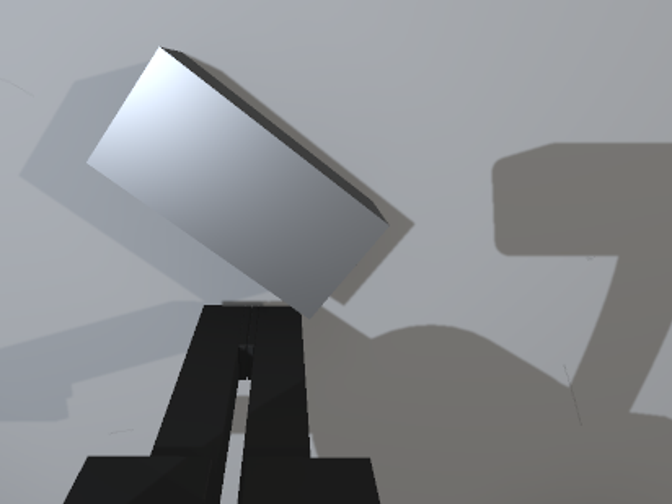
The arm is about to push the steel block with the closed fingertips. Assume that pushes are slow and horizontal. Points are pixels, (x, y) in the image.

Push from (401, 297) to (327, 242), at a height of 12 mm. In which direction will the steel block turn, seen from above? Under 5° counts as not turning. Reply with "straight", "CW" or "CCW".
straight
